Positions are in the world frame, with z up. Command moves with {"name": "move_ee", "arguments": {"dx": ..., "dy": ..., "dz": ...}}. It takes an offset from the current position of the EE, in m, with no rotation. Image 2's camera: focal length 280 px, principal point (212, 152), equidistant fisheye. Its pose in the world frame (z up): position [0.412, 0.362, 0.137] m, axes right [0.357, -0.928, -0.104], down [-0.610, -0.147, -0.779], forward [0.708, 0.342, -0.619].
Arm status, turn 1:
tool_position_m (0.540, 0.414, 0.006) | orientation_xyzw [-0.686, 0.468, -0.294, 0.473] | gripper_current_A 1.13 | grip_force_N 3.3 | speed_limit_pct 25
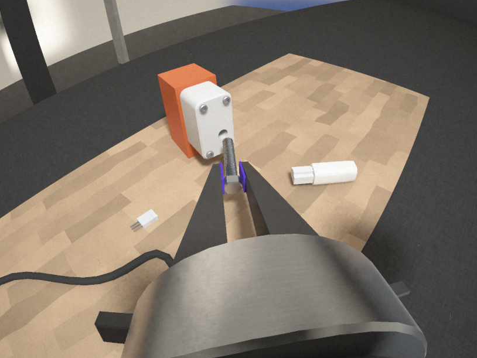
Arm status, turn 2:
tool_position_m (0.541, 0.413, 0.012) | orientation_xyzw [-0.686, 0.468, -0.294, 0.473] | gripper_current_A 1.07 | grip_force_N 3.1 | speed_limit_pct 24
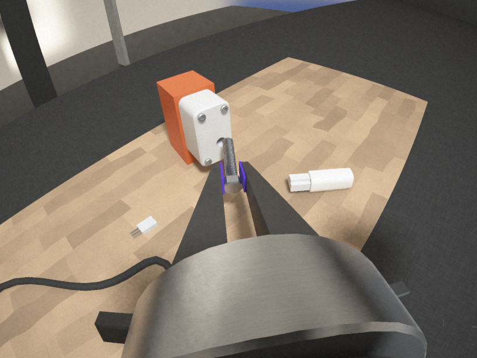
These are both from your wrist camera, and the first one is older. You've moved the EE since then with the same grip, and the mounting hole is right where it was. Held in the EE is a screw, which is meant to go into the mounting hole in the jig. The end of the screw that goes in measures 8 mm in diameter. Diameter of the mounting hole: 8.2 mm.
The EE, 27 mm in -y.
{"name": "move_ee", "arguments": {"dx": 0.000, "dy": -0.027, "dz": 0.000}}
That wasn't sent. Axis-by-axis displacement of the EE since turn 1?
(0.001, -0.001, 0.006)
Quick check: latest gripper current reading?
1.07 A
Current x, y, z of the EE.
(0.541, 0.413, 0.012)
